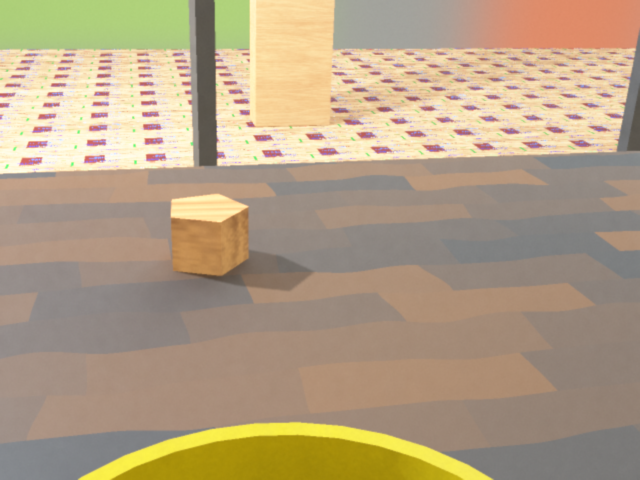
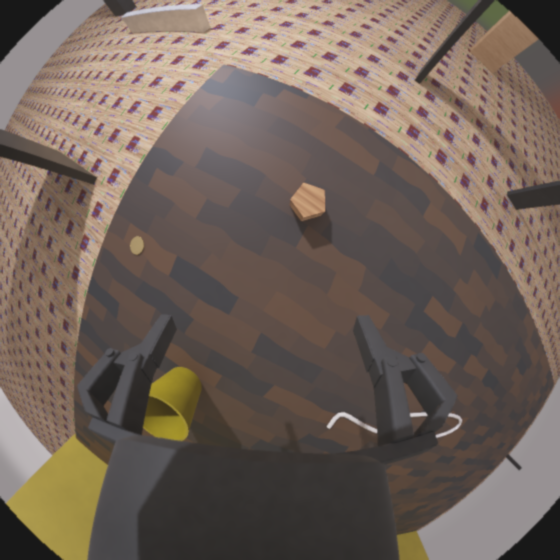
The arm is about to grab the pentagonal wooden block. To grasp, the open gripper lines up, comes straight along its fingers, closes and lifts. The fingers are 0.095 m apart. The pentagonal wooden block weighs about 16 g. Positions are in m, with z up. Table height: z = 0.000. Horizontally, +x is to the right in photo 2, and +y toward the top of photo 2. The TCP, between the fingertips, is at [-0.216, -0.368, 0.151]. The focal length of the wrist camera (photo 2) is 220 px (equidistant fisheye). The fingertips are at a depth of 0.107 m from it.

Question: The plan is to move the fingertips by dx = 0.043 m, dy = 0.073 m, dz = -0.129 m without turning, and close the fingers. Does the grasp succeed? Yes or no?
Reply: No

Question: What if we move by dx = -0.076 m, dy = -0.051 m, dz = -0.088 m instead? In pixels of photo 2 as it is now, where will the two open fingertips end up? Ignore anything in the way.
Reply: [154, 340] and [240, 346]

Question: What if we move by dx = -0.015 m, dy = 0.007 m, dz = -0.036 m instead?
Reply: [178, 296] and [316, 296]

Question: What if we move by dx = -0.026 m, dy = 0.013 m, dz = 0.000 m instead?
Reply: [134, 297] and [305, 299]

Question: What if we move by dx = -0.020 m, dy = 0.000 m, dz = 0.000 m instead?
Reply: [145, 319] and [317, 323]

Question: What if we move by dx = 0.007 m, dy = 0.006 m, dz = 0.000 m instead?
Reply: [184, 311] and [368, 311]

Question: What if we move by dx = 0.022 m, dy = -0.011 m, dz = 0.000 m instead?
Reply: [213, 343] and [389, 339]

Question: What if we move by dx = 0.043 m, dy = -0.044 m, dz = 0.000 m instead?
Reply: [255, 397] and [408, 384]

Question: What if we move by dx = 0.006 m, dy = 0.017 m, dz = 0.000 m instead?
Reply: [180, 291] and [367, 290]
